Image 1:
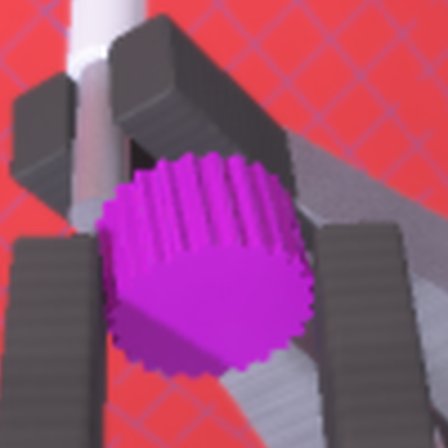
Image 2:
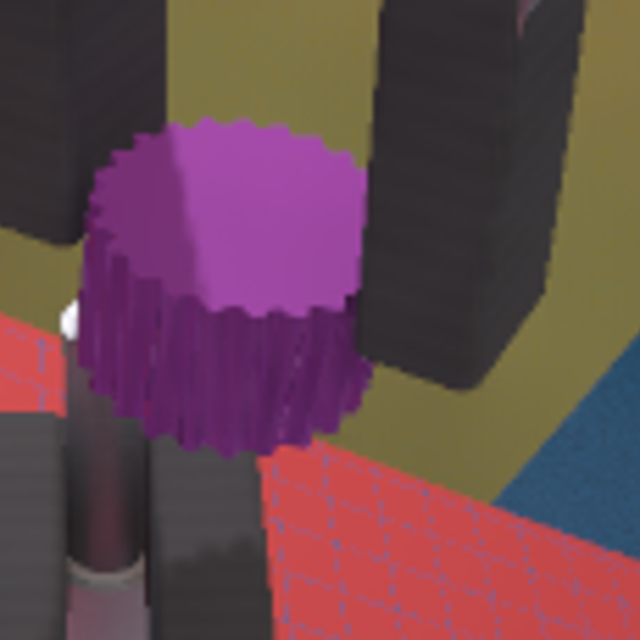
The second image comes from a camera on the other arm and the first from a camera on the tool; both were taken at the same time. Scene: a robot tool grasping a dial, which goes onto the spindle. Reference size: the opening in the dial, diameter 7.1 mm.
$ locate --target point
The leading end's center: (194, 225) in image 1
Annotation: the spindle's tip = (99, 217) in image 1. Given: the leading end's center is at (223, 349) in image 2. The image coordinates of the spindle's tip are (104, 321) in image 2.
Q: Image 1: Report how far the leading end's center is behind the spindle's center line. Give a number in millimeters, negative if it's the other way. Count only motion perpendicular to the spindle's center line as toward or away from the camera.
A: -1
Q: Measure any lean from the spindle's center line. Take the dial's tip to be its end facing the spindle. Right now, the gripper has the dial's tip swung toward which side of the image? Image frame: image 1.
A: Left
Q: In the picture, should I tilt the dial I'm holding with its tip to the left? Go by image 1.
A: No
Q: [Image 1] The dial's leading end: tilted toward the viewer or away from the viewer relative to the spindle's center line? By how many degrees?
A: 0 deg
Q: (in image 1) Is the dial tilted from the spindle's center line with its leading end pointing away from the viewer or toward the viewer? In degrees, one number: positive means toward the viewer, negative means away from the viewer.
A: 0
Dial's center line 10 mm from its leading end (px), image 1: (208, 290)
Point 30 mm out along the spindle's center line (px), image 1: (91, 429)
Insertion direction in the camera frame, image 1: [-0.02, -0.59, 0.80]
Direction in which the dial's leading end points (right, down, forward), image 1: [-0.16, -0.60, 0.79]
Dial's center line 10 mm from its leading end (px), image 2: (242, 248)
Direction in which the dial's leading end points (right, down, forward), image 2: [-0.07, 0.81, 0.58]
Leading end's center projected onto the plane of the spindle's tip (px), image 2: (223, 366)
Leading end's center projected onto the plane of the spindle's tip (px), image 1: (193, 214)
